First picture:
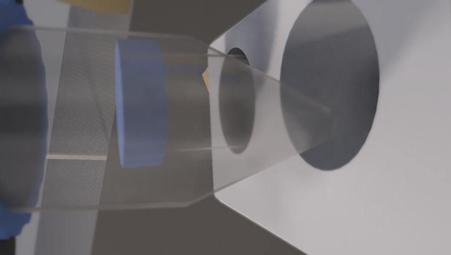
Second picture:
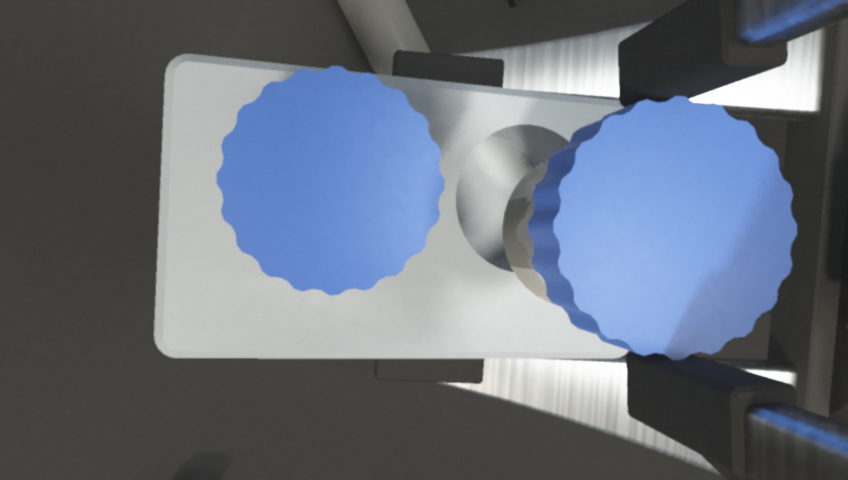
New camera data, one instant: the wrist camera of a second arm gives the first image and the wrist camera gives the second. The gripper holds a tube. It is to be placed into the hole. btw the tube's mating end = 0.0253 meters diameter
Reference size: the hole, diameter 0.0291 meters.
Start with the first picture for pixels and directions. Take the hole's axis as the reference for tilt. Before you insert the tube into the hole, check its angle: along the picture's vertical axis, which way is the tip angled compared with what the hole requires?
Down
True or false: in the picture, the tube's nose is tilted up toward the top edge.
False
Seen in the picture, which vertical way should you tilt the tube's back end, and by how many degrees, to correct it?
Down, 3°
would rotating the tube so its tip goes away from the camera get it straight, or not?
yes
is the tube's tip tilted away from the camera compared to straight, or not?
no
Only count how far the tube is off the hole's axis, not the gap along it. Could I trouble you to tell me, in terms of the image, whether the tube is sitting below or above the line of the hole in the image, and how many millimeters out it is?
Below, 6.3 mm
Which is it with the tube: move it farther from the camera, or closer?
Move it farther from the camera, 1.7 mm.
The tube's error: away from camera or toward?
Toward the camera.
